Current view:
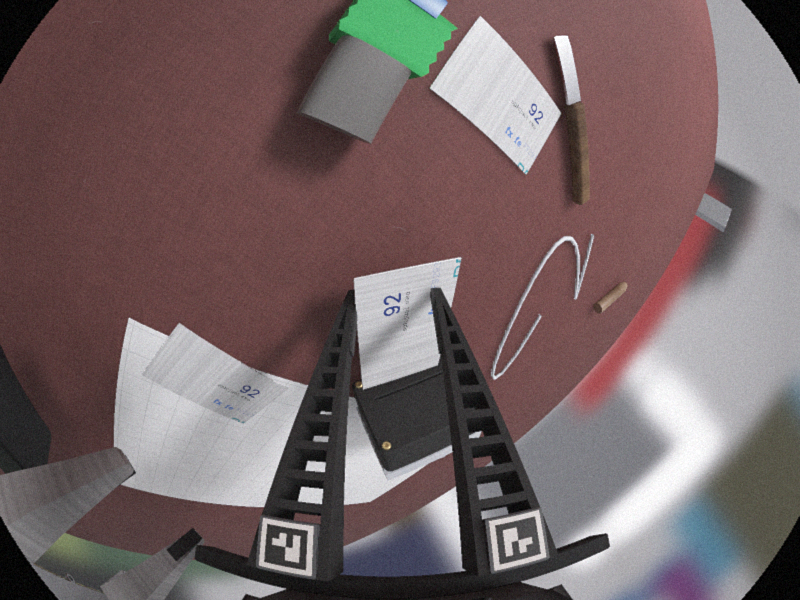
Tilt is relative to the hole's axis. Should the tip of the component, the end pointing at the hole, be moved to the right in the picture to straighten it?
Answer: Yes

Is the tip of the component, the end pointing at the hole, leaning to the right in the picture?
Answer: No

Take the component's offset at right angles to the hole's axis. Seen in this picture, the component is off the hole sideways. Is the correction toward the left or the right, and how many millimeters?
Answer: Toward the right, 5.8 mm

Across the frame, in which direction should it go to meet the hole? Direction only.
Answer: right

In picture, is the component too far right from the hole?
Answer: No

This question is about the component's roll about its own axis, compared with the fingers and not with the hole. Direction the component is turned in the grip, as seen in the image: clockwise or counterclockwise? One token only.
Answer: counterclockwise

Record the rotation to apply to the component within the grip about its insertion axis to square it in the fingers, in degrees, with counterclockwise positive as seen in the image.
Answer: -22°

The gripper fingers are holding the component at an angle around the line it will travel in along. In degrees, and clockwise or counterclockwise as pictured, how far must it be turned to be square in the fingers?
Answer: 22 degrees, clockwise

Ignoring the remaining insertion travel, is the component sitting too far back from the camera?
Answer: No.

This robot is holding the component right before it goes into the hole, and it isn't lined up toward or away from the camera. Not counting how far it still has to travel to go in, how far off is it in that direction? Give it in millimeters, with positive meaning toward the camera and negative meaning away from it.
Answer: +2.3 mm
